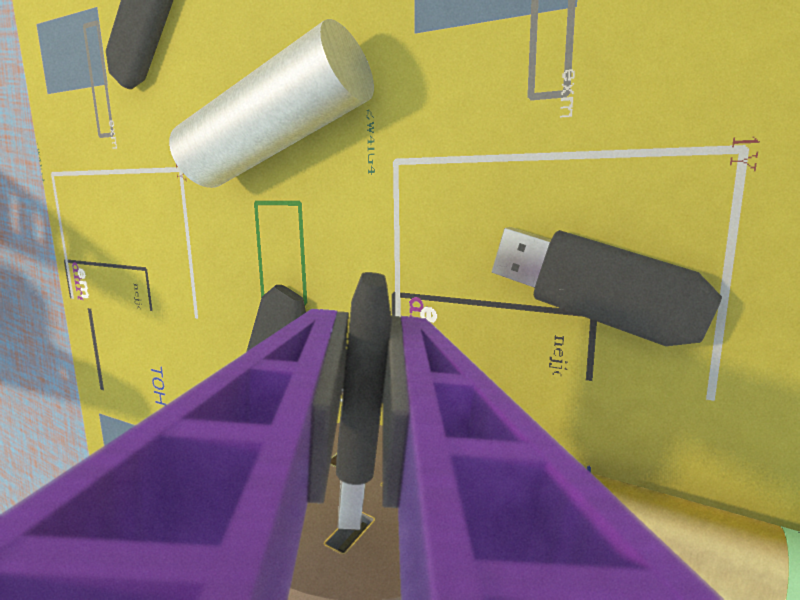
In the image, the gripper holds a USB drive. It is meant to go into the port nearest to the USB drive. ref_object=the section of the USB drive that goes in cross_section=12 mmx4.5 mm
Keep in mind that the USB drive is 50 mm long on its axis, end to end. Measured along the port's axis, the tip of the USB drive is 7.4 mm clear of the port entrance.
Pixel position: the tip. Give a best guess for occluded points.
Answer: [349, 509]
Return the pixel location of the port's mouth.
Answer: [350, 530]
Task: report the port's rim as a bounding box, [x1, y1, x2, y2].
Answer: [324, 510, 374, 554]
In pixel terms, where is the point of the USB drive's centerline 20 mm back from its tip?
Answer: [358, 423]
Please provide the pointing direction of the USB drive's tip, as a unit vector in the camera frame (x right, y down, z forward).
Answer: [-0.12, 0.96, 0.26]
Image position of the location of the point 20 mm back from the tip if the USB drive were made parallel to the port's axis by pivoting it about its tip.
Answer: [356, 425]
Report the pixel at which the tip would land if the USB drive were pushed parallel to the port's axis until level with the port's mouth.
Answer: [346, 538]
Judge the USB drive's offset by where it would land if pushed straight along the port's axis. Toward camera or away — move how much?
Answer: 2 mm away from the camera.
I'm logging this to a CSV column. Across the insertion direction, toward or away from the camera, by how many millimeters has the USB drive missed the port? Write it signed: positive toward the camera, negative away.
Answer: 2
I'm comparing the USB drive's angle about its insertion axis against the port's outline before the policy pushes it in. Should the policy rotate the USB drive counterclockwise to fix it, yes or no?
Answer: No.
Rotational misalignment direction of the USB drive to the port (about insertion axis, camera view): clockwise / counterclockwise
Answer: counterclockwise
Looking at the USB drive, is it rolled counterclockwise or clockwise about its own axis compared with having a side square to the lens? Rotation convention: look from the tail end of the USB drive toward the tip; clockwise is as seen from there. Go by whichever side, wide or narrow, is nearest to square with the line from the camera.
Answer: counterclockwise
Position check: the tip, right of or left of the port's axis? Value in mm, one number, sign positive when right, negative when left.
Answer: -1
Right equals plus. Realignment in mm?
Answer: 1 mm
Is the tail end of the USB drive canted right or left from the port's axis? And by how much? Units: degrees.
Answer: 1° right
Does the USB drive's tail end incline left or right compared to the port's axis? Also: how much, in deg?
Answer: 1° right
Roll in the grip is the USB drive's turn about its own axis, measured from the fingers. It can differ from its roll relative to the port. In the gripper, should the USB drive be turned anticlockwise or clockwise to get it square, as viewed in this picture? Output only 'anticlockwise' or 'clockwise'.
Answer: clockwise
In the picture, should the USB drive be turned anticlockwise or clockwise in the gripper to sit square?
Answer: clockwise
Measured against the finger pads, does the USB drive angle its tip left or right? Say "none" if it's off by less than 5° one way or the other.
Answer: none
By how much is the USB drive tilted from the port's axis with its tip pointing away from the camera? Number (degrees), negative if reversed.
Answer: -1
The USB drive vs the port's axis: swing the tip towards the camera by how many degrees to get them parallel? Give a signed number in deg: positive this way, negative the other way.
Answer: -1
